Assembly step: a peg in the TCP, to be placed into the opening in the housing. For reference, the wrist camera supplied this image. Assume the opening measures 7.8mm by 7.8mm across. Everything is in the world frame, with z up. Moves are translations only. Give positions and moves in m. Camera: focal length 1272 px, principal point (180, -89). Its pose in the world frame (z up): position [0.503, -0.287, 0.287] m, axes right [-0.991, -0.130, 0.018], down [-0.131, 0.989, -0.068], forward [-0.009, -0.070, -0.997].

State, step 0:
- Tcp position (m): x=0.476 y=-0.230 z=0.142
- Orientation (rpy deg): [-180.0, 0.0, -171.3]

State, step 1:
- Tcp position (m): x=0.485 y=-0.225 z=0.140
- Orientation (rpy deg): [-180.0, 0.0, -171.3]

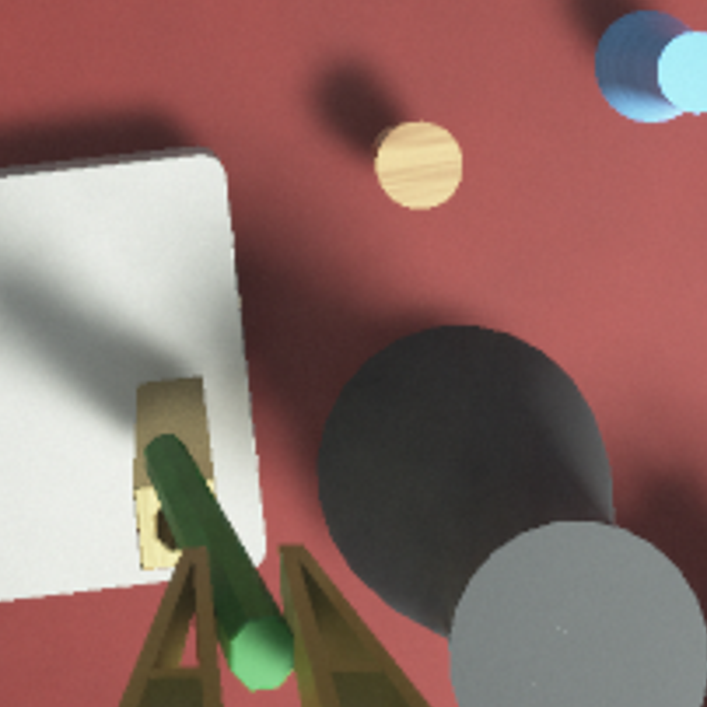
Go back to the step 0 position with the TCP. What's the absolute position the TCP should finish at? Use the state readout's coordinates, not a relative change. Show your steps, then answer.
Now at x=0.485 y=-0.225 z=0.140
Move by x=-0.009 y=-0.005 z=0.002
x: 0.485 - 0.009 = 0.476
y: -0.225 - 0.005 = -0.230
z: 0.140 + 0.002 = 0.142
Final answer: x=0.476 y=-0.230 z=0.142

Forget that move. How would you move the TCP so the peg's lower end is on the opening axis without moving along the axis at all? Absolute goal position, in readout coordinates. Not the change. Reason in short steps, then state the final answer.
Now at x=0.485 y=-0.225 z=0.140
Move by x=-0.004 y=0.013 z=0.000
x: 0.485 - 0.004 = 0.481
y: -0.225 + 0.013 = -0.212
z: 0.140 + 0.000 = 0.140
Final answer: x=0.481 y=-0.212 z=0.140

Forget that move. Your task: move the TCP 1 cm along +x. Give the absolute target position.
x=0.495 y=-0.225 z=0.140
